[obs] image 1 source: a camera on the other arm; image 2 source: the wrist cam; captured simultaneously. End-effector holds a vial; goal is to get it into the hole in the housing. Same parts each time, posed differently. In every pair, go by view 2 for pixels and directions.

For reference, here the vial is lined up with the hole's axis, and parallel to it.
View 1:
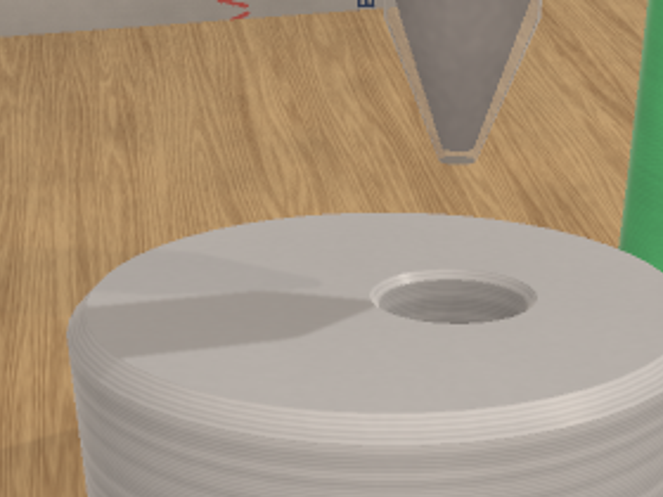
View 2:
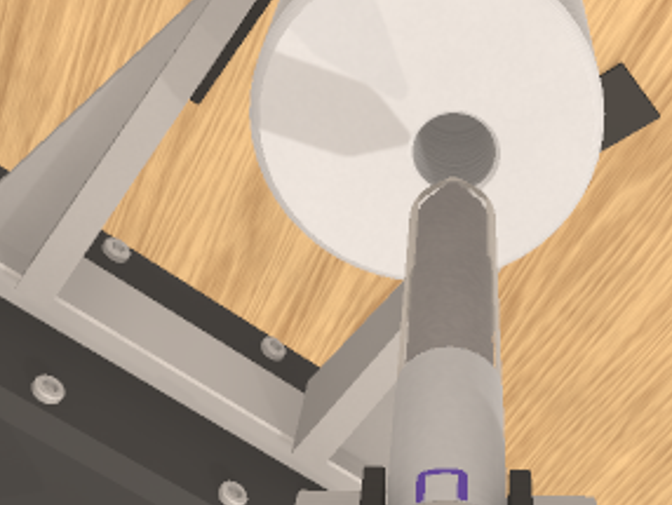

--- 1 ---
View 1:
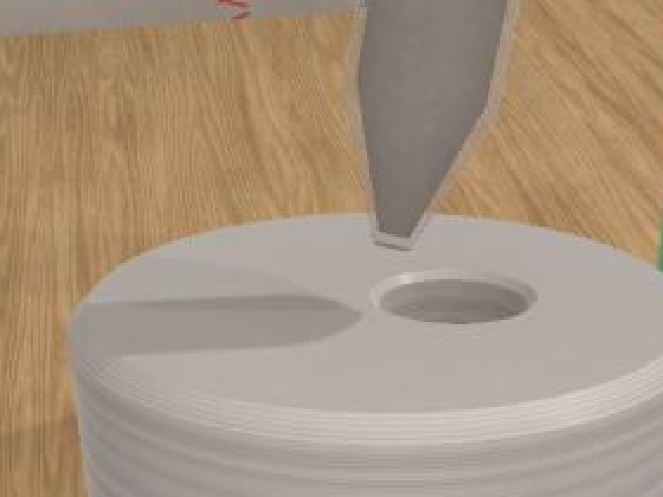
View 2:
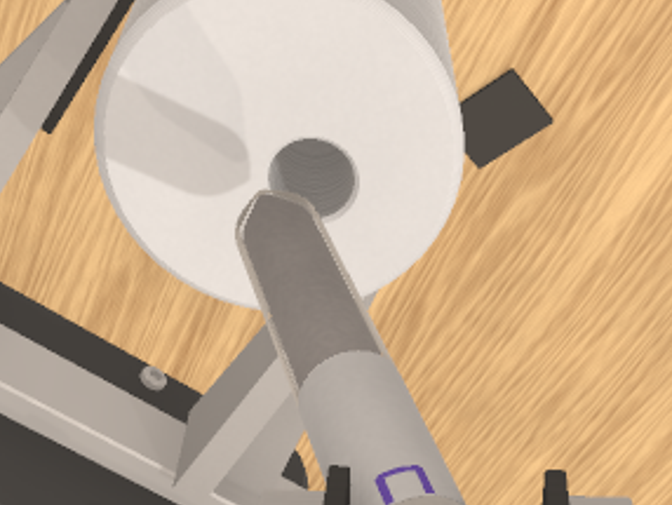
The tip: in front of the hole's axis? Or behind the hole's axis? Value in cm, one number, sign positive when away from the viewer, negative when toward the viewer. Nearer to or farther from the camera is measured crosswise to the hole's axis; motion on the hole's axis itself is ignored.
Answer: +0.09
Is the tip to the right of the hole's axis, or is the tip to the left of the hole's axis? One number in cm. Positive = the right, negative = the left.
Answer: -0.53
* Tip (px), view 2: (264, 198)
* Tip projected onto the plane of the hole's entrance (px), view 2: (266, 182)

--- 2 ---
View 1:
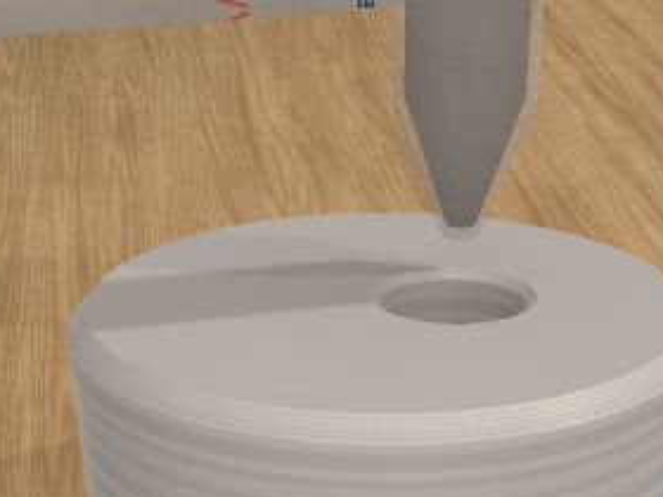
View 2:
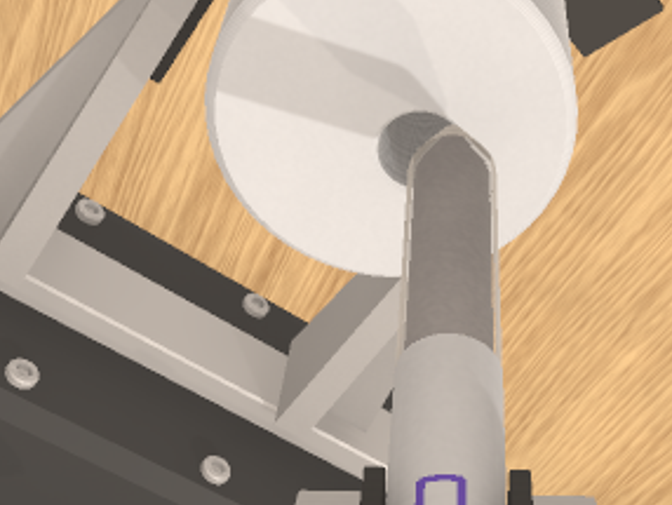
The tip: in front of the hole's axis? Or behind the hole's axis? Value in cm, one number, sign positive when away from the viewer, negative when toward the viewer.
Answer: -0.41
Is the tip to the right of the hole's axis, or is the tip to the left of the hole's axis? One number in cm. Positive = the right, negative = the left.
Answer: +0.37
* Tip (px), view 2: (452, 134)
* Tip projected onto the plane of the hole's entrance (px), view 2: (453, 123)
